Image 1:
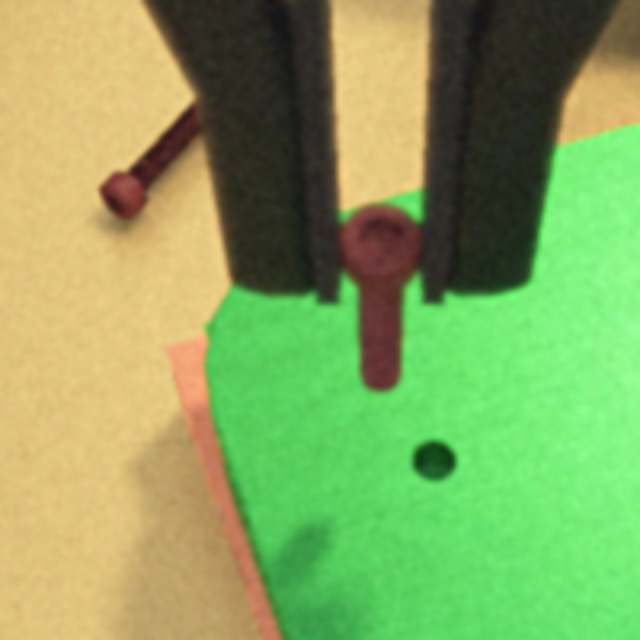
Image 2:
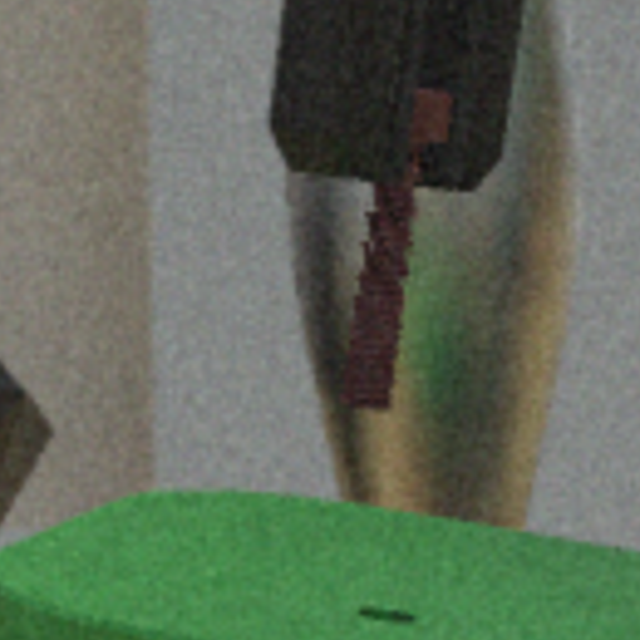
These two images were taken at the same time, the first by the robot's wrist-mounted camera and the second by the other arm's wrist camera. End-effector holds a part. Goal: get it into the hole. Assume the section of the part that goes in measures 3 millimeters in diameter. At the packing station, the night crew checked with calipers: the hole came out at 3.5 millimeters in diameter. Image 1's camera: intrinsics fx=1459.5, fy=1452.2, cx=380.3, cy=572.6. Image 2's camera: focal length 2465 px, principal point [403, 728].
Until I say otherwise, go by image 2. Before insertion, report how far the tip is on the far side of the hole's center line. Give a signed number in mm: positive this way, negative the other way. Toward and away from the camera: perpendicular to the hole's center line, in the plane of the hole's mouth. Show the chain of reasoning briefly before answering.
Image 2: tip at [365, 406], hole at [387, 615]
Image 1: tip at [380, 375], hole at [434, 460]
Let g be the gap along the axis, d the offset away from image 2's camera, and s the offset to the right in image 2
s ≈ -2.7 mm
In image 2 it looks 10.9 mm out along the axis: 0.98 g + 0.19 d = 10.9
In image 1 it looks -4.0 mm across the axis (right is positive): 0.83 d + 0.56 s = -4.0
Solving: g = 11.7 mm, d = -3.0 mm
=> -3.0
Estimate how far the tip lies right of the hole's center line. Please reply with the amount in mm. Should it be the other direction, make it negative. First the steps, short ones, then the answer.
Tip at [365, 406], hole at [387, 615]
Gap along the axis ≈ 11.7 mm
Pushed straight in, it lands at [336, 619]
Its miss has a component of 49.2 px left
Scale that way ≈ 18.1 px/mm
Offset = 49.2 / 18.1 = 2.7 mm
=> -2.7
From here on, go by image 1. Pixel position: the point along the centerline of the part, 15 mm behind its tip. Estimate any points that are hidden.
[380, 251]
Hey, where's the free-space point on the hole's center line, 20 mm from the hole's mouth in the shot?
[445, 324]
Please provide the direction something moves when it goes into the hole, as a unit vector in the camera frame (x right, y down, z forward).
[0.00, 0.34, 0.94]
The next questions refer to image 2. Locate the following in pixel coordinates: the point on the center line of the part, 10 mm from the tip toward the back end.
[391, 217]
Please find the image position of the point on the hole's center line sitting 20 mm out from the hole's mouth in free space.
[437, 255]
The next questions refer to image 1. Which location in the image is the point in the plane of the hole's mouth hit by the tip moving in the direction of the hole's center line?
[380, 449]
